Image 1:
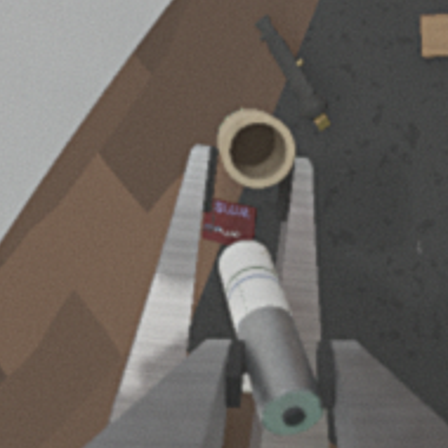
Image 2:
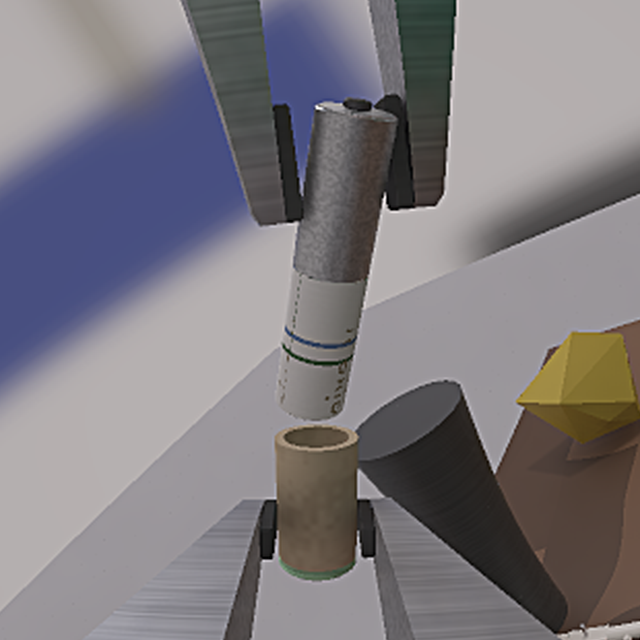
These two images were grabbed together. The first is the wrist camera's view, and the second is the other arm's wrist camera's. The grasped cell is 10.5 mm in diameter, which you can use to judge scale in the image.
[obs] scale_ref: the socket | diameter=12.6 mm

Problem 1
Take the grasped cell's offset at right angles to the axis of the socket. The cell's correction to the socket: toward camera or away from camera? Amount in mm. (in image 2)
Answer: Away from camera, 21.6 mm.

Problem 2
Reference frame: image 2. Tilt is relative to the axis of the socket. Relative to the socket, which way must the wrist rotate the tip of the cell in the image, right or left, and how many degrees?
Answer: Right, 8.4 degrees

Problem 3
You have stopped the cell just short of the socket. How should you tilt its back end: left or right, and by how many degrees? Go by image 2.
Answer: Left, 8.4°

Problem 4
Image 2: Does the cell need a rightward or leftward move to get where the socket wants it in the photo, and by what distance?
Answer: Rightward, 1.1 mm

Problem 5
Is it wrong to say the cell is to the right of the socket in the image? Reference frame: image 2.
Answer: Yes

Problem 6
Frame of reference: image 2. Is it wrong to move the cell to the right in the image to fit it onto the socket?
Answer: No

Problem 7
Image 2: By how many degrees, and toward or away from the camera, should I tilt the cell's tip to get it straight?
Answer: 18.0 degrees, toward the camera.
